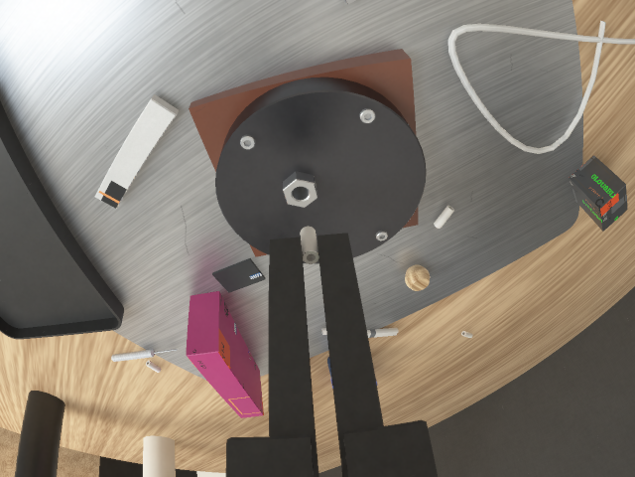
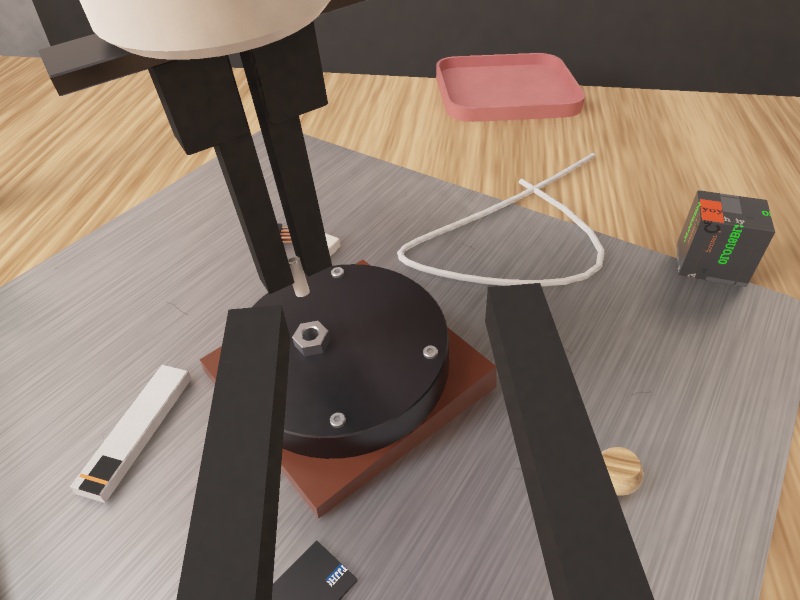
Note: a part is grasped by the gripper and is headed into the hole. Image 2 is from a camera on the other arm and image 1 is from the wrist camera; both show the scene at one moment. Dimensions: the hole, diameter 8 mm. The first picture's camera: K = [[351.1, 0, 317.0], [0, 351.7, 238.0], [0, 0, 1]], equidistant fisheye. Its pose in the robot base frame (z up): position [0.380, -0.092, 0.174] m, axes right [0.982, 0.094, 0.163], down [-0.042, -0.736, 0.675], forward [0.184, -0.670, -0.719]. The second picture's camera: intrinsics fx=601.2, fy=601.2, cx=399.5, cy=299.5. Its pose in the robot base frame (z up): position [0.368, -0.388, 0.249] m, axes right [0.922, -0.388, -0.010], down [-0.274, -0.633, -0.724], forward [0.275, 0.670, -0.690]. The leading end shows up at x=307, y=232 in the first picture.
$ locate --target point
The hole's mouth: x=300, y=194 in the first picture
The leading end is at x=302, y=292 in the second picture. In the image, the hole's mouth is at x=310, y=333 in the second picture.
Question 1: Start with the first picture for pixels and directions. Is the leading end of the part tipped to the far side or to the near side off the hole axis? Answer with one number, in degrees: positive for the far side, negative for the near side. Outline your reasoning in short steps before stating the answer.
Leading end at x=307, y=232
10 mm back along its center line: x=309, y=246
If it were straight, that would be at x=309, y=250
The difference has a component of 3.4 px to the near side
At about 1.76 px/mm, that's 3.4 / 1.76 = 1.9 mm
Its back end leans asin(1.9 / 10) = 11° that way, so its leading end points to the far side
Answer: 11

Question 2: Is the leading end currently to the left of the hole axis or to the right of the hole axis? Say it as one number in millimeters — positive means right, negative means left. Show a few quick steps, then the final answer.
Leading end at x=307, y=232, hole at x=300, y=194
Gap along the axis ≈ 27.1 mm
Pushed straight in, it lands at x=304, y=193
Its miss has a component of 4.1 px right
Scale that way ≈ 2.1 px/mm
Offset = 4.1 / 2.1 = 2.0 mm
Answer: 2.0

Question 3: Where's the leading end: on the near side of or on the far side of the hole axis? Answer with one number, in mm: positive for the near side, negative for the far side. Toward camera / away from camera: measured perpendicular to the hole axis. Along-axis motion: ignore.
0.1
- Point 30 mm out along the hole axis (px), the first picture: x=303, y=238
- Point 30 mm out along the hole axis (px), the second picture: x=297, y=290
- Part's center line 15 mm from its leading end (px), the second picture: x=293, y=265
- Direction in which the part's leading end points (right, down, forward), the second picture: [0.16, 0.79, 0.59]
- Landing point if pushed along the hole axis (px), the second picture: x=313, y=331
